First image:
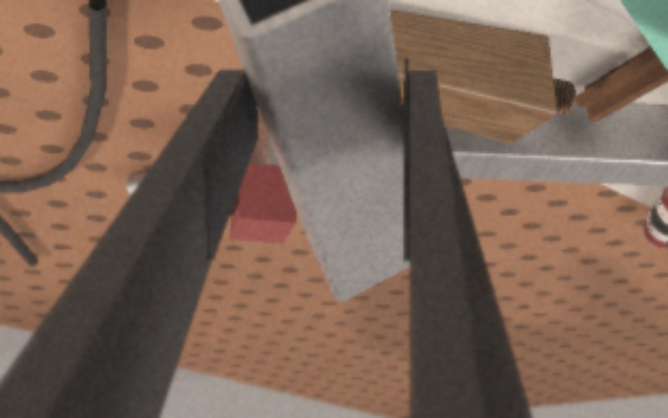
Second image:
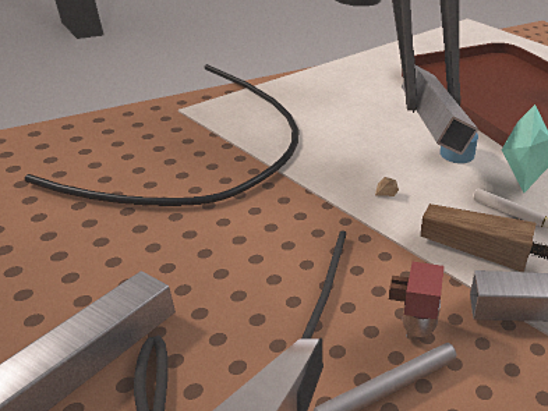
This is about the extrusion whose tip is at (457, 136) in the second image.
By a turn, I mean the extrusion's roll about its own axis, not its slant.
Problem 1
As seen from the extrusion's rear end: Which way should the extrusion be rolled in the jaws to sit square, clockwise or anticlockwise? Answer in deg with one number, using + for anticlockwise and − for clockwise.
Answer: -27
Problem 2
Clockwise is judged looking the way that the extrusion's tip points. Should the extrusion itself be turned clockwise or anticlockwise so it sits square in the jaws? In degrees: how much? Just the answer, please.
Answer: Clockwise, 27°
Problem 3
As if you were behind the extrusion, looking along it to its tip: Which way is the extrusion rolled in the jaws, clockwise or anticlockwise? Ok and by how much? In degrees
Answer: Anticlockwise, 27°
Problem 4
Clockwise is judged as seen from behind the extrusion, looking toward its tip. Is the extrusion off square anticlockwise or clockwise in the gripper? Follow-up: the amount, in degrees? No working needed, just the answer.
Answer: Anticlockwise, 27°
